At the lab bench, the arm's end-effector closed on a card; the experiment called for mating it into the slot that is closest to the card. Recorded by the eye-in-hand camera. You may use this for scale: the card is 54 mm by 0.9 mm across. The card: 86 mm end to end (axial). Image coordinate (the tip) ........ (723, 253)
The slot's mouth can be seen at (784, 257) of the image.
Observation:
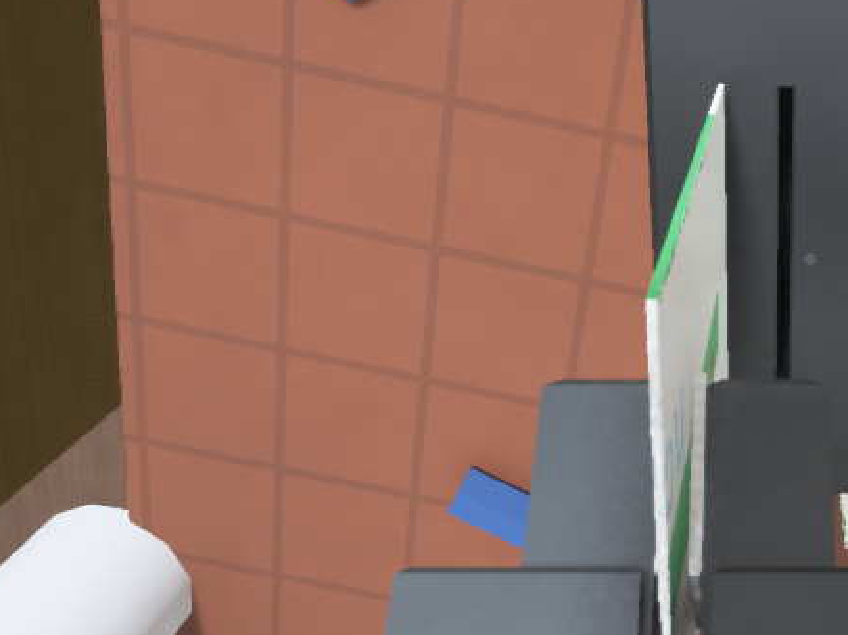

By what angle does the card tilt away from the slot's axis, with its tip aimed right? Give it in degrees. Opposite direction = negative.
0
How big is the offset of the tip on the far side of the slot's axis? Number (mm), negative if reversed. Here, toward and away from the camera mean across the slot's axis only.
-0.9
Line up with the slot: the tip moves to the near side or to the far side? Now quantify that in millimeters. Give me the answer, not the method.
0.9 mm to the far side
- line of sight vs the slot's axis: 21 degrees
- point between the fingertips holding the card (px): (689, 410)
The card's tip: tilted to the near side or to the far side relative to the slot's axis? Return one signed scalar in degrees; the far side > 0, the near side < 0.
1
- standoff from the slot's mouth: 4.0 mm
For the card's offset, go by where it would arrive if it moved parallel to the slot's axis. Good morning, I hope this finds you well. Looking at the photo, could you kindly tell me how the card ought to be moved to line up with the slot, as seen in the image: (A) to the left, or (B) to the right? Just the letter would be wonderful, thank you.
B
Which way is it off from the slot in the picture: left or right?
Left
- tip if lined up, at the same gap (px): (783, 266)
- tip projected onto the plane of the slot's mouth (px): (725, 244)
